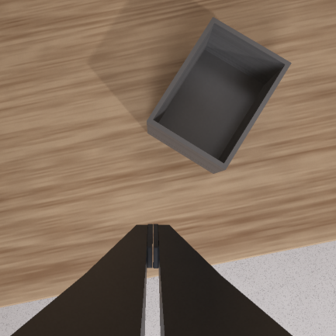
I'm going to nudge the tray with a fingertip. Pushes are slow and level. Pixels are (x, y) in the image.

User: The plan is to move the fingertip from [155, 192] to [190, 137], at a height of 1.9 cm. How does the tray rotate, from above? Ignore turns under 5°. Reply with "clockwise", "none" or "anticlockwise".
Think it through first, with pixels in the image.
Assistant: In the image, it goes mostly up.
The center of mass is at [211, 103].
The push's line passes through the center of mass.
Pushing up, through the center of mass, slides it with almost no turn.
Answer: none
